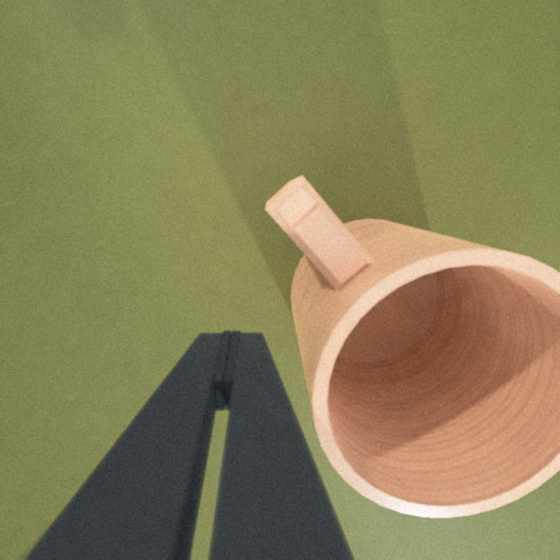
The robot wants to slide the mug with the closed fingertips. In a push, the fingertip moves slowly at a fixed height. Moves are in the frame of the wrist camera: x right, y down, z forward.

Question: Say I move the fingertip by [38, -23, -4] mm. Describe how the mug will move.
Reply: It slides, and turns clockwise by about 30° (seen from above).

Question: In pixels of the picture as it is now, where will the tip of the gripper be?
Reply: [373, 259]

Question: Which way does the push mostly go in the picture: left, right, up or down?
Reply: right

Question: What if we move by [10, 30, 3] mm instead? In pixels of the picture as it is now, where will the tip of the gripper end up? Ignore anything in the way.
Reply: [268, 450]

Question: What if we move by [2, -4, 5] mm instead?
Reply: [241, 326]

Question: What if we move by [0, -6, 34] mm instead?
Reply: [244, 312]

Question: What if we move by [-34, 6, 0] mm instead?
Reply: [107, 366]

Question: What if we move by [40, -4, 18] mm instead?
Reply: [362, 323]

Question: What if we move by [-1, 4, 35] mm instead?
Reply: [243, 337]

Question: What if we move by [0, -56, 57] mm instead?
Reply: [249, 190]

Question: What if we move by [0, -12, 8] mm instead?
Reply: [236, 298]
